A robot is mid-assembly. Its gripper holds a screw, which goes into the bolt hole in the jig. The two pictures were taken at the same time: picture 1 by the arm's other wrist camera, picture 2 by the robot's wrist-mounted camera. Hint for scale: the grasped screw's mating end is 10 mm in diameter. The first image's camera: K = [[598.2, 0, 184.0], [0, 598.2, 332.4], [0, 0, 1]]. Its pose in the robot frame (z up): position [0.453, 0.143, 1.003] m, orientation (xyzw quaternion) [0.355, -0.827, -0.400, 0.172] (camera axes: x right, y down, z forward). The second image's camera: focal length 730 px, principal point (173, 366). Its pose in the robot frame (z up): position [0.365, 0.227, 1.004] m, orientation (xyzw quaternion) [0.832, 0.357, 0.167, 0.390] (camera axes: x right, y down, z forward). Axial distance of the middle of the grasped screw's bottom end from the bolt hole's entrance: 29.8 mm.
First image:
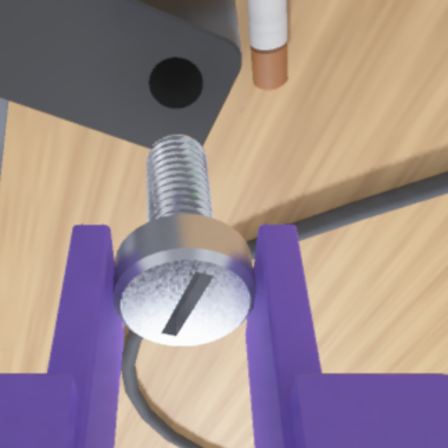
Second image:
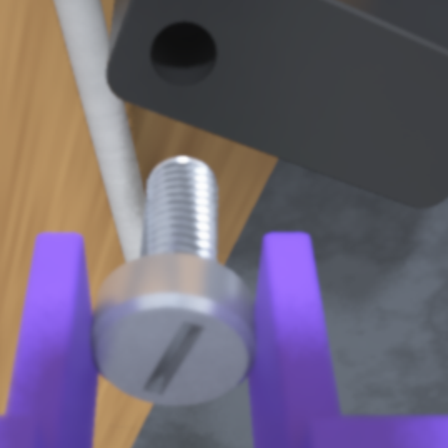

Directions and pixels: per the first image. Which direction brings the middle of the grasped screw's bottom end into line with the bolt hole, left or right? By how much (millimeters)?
0.3 mm left
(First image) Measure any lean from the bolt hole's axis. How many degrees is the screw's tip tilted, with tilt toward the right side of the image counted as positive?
-3°
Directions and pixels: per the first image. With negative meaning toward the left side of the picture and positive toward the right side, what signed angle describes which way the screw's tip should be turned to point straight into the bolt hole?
+3°
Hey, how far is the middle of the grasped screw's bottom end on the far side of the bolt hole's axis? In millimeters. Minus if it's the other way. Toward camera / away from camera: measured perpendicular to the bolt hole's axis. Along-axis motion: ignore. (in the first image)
-3.5
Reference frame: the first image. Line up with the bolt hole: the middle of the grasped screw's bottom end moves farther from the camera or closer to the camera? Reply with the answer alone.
farther
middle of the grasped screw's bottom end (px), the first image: (176, 159)
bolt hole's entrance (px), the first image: (176, 83)
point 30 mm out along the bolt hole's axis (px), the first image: (174, 177)
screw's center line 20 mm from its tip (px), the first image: (181, 242)
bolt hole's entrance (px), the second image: (183, 55)
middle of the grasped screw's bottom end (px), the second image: (182, 185)
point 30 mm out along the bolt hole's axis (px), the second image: (185, 164)
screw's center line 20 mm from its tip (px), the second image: (176, 285)
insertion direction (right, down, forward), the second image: [0.00, -0.77, 0.64]
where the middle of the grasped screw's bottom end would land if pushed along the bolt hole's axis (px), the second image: (181, 75)
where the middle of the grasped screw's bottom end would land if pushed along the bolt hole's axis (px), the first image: (177, 66)
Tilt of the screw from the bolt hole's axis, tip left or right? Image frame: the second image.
right
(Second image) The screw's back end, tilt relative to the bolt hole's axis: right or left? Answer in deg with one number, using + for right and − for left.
-3
